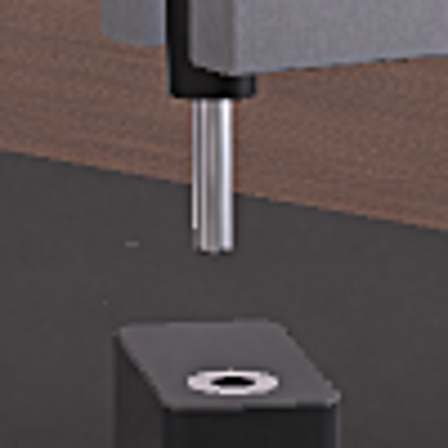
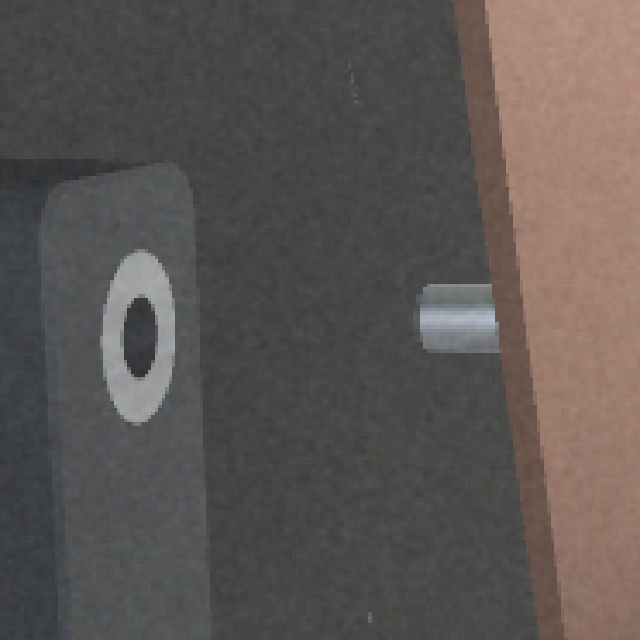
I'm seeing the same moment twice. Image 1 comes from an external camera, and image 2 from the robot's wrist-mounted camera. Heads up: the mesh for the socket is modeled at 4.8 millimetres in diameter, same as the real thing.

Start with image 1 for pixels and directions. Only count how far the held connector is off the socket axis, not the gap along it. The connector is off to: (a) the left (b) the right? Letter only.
a
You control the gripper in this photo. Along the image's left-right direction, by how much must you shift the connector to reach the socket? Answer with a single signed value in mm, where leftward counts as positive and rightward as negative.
-2.5 mm
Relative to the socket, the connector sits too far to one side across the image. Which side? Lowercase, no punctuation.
left
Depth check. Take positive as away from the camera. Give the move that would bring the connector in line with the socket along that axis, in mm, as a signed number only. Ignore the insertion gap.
+1.4
